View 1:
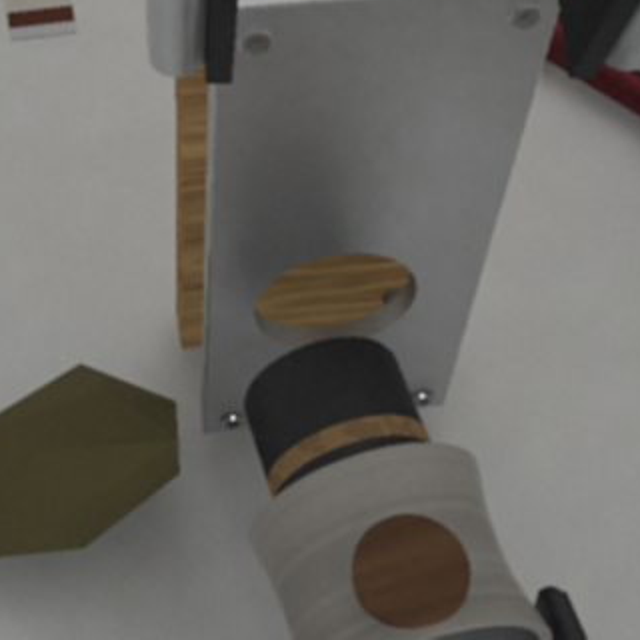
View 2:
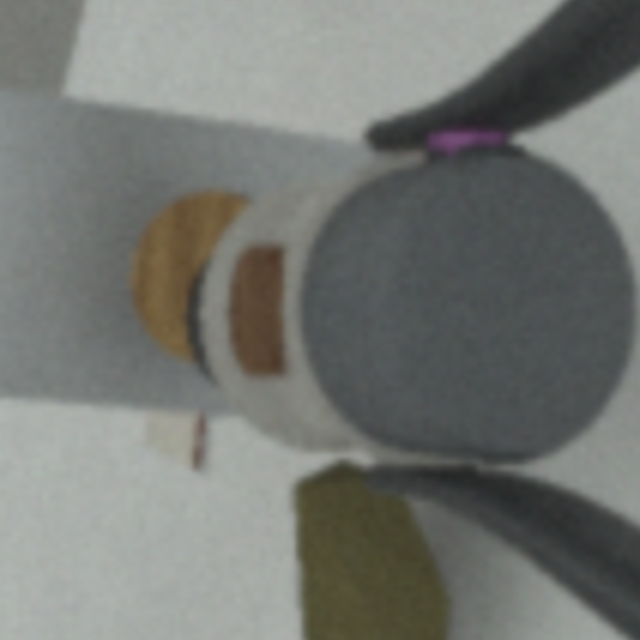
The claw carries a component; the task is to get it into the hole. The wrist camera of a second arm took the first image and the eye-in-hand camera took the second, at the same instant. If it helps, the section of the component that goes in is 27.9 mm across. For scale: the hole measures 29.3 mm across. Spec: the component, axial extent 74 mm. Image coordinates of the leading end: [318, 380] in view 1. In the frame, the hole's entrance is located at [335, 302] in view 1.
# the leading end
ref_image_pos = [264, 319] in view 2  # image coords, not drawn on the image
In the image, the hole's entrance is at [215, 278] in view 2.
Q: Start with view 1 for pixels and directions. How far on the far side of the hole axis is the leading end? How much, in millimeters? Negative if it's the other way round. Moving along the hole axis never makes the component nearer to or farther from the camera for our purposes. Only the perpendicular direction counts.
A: +3

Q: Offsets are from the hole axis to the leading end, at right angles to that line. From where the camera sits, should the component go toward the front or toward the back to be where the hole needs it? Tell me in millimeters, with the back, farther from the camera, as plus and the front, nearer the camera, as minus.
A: -3 mm

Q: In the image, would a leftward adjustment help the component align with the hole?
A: No

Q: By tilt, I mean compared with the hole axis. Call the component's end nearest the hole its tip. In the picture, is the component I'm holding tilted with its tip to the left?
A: Yes

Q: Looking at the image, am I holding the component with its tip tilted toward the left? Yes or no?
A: Yes

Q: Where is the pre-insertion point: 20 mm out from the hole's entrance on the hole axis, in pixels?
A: [359, 401]

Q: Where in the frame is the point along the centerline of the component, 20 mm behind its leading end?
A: [356, 483]

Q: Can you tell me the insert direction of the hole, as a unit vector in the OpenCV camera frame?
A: [-0.13, -0.76, 0.63]

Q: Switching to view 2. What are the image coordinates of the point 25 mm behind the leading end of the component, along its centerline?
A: [332, 315]

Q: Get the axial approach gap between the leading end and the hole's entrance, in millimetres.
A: 13

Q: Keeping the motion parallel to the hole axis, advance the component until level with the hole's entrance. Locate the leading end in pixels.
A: [237, 311]

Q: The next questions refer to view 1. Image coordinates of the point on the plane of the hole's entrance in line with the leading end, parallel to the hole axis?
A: [305, 320]
